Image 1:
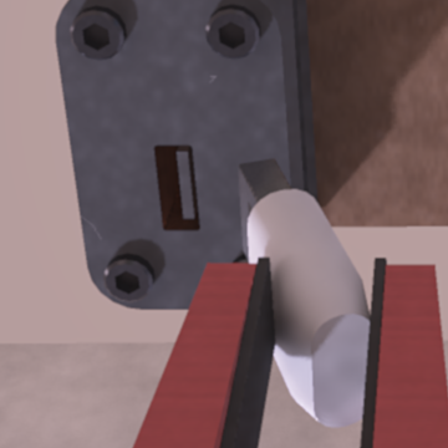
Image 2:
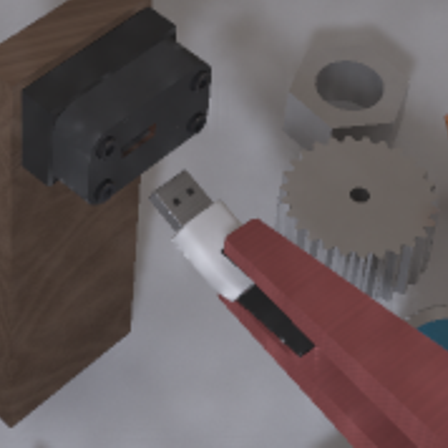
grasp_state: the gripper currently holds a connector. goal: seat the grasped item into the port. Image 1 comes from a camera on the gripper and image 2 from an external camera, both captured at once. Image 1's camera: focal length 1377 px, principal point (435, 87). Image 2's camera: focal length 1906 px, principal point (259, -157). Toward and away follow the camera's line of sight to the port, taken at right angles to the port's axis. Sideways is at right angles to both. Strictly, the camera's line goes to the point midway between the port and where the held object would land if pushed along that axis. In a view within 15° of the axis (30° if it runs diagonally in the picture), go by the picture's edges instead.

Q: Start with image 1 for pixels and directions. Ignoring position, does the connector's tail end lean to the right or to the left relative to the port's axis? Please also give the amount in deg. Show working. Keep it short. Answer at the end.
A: Tip at (258, 204)
30 mm back along its center line: (330, 346)
If it were straight, that would be at (221, 354)
The difference has a component of 103.2 px to the right
At about 9.97 px/mm, that's 103.2 / 9.97 = 10.4 mm
Its tail end leans asin(10.4 / 30) = 20° that way, so its tip points to the left
Answer: Right, 20°
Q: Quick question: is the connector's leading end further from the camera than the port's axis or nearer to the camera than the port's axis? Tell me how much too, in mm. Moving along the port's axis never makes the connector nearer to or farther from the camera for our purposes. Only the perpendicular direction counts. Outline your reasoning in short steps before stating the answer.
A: Image 1: tip at (258, 204), port at (177, 188)
Image 2: tip at (166, 183), port at (138, 140)
Let g be the gap along the axis, d the offset away from image 1's camera, and s the offset to the right in image 1
s ≈ 10.0 mm
In image 1 it looks -1.4 mm out along the axis: 0.51 g + 0.86 d - 0.05 s = -1.4
In image 2 it looks 12.6 mm out along the axis: 0.89 g - 0.37 d + 0.27 s = 12.6
Solving: g = 8.6 mm, d = -6.1 mm
Answer: Nearer, 6.1 mm
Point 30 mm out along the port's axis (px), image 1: (127, 326)
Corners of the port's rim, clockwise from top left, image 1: (153, 145), (192, 144), (200, 230), (163, 231)
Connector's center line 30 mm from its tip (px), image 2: (240, 272)
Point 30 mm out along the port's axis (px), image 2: (223, 205)
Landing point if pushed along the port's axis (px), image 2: (143, 165)
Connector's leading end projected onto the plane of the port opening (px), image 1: (267, 170)
